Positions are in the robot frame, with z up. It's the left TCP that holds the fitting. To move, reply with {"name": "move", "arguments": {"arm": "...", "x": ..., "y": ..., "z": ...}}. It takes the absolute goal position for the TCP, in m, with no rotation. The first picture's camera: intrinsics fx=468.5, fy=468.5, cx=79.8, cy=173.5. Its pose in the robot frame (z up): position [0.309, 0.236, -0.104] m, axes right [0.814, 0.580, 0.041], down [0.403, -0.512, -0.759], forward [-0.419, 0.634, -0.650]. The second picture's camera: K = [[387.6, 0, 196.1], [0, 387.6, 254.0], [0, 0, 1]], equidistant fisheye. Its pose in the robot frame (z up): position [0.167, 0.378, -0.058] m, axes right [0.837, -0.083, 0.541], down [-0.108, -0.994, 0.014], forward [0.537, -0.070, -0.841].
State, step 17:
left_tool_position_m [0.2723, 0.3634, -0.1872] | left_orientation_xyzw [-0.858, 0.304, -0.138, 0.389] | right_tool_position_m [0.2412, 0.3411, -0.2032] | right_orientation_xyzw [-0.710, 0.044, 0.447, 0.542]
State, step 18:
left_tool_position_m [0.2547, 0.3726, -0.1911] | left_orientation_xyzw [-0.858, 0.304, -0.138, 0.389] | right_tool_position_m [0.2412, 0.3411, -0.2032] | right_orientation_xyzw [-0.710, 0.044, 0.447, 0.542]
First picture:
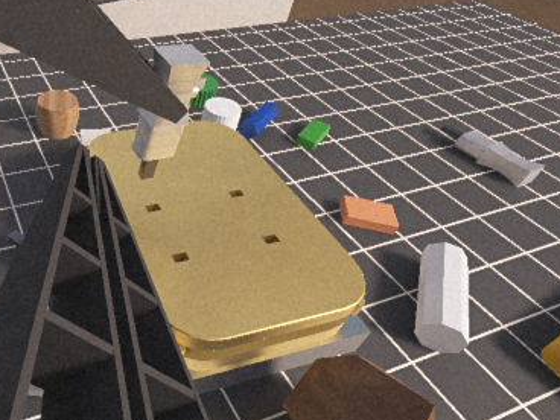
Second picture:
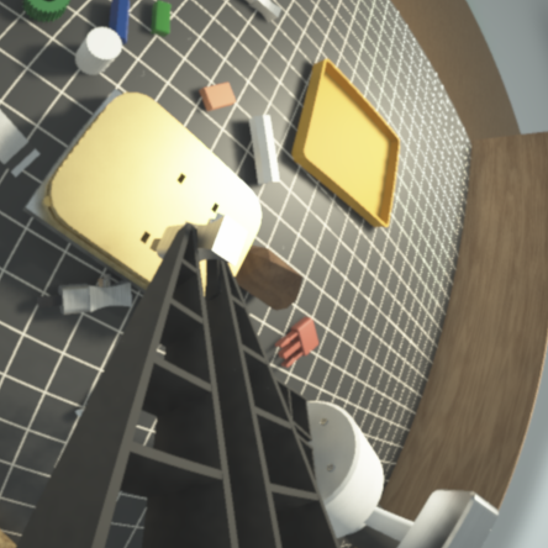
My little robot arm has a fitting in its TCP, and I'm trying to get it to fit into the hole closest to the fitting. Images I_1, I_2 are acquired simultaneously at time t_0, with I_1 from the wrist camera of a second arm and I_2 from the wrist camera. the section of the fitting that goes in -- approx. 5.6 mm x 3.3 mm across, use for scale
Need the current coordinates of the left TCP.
[0.2547, 0.3726, -0.1911]

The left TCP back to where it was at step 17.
{"name": "move", "arguments": {"arm": "left", "x": 0.2723, "y": 0.3634, "z": -0.1872}}

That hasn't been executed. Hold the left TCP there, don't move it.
{"name": "move", "arguments": {"arm": "left", "x": 0.2547, "y": 0.3726, "z": -0.1911}}
